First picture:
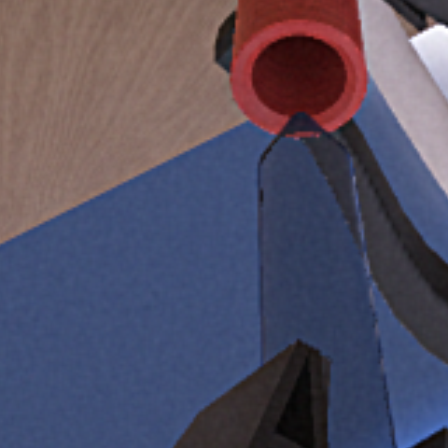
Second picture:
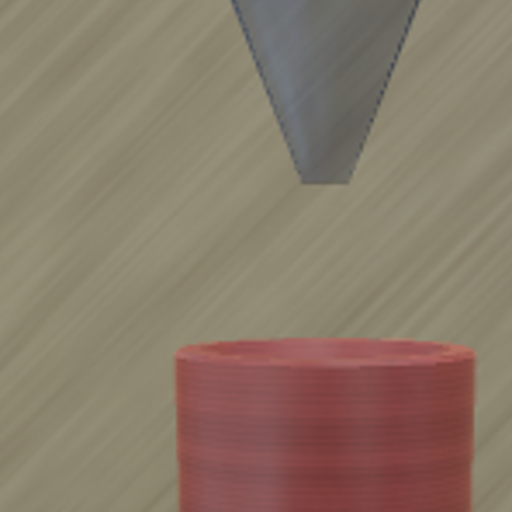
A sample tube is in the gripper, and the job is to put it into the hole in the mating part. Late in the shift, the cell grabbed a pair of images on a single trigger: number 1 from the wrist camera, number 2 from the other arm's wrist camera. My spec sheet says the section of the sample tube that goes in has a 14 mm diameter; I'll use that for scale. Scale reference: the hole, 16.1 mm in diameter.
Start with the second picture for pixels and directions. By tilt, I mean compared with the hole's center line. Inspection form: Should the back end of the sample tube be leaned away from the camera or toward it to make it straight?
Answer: The back end should be leaned 3° away from the camera.

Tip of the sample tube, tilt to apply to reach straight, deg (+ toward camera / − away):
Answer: 3°
